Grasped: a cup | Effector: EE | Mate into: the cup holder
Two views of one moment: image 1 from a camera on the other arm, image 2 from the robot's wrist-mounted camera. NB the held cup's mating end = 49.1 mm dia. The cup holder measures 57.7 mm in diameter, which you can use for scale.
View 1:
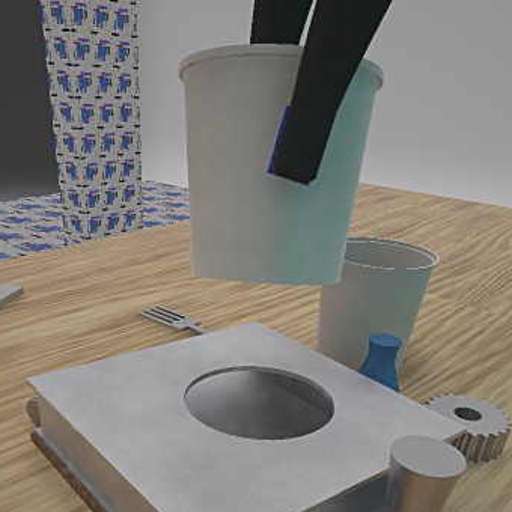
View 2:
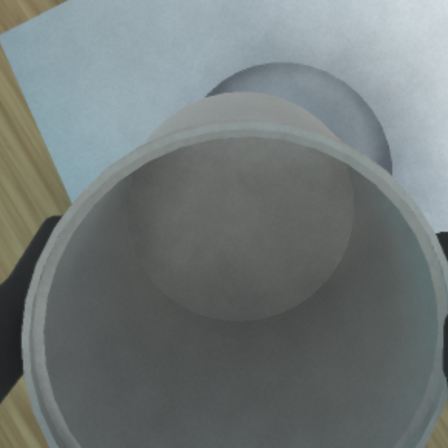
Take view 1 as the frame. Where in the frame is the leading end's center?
(265, 277)
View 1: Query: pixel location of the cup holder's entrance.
(259, 399)
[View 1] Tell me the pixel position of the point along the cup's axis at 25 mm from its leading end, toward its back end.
(271, 196)
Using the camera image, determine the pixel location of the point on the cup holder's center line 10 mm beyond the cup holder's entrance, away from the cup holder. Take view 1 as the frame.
(261, 375)
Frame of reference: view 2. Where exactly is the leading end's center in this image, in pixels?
(241, 208)
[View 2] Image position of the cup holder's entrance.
(283, 171)
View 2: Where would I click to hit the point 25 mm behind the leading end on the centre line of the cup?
(242, 251)
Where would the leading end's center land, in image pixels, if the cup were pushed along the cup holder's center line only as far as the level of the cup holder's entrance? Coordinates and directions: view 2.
(279, 162)
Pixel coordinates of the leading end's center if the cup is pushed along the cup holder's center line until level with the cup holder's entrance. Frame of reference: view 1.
(254, 400)
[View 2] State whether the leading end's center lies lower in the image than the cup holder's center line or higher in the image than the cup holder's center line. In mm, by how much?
2 mm higher
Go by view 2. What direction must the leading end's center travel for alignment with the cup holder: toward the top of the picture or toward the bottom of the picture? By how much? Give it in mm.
2 mm down
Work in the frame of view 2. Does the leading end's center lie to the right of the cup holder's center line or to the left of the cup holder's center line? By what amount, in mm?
1 mm left
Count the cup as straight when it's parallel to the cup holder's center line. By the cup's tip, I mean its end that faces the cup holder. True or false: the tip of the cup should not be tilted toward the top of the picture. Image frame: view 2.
True
